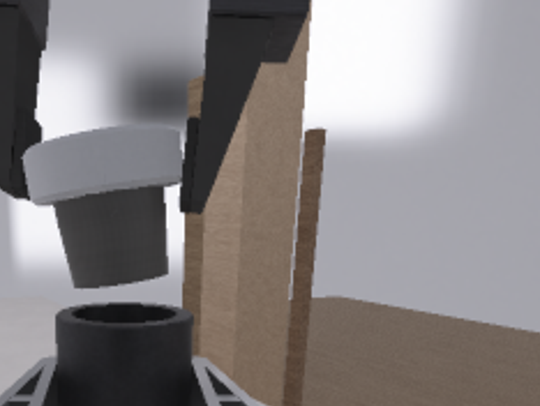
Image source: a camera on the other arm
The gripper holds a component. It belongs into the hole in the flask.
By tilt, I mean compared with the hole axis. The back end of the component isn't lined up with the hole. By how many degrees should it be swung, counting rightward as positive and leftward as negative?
+9°
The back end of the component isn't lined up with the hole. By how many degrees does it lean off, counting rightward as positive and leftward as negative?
-9°
